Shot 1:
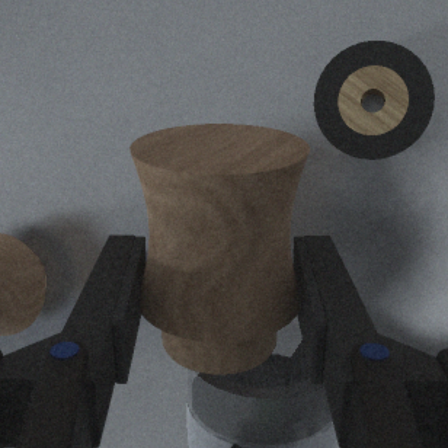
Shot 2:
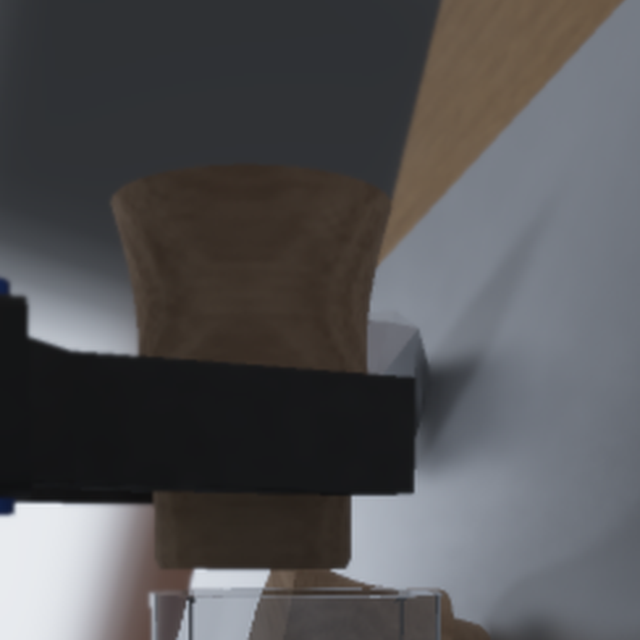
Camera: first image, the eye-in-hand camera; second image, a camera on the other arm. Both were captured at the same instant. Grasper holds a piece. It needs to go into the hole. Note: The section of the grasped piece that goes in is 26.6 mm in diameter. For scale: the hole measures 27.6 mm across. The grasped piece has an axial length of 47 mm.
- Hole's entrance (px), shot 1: [264, 349]
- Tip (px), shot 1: [219, 342]
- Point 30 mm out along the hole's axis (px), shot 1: [268, 233]
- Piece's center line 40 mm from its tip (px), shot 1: [219, 178]
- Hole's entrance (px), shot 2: [296, 592]
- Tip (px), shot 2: [253, 568]
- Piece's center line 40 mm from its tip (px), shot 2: [252, 264]
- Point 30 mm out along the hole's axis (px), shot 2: [296, 353]
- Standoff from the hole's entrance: 3 mm
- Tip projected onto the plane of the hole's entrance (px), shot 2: [253, 589]
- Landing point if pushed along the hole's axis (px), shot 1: [219, 352]
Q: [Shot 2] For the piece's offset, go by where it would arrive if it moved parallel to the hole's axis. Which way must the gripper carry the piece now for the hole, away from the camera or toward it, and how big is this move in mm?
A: Toward the camera, 9 mm.
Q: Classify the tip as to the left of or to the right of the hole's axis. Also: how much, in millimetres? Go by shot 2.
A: Left, 6 mm
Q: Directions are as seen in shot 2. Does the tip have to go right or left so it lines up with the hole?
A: Right
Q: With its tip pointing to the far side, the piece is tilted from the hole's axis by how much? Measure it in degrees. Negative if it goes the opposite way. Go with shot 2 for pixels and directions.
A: 0
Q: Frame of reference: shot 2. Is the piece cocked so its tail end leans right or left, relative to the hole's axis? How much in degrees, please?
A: 0°
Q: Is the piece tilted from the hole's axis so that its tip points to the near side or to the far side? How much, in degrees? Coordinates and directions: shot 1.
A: 0°
